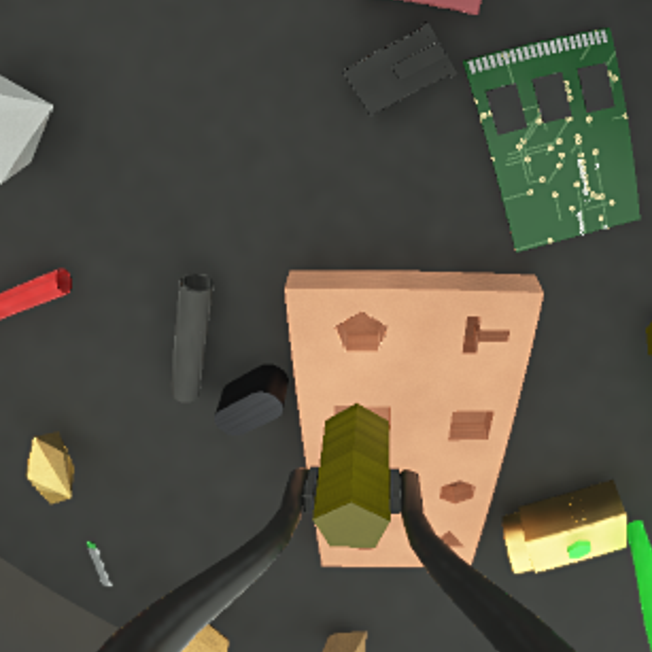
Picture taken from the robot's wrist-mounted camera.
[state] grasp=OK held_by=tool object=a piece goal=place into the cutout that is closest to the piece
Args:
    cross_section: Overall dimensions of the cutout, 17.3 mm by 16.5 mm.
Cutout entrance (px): x=361, y=334
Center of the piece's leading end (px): x=357, y=428
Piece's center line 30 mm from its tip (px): x=352, y=514
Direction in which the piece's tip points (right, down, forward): [0.00, -0.55, 0.83]
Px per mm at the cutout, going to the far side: 2.4
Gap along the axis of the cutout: 43 mm
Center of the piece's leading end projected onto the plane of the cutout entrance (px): x=361, y=334
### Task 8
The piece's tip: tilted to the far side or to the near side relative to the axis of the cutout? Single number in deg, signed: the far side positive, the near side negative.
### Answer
6
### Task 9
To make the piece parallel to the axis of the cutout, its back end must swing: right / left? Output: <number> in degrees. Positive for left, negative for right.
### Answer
-1
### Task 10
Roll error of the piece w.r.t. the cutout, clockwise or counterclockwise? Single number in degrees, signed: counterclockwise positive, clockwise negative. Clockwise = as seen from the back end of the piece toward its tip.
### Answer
0
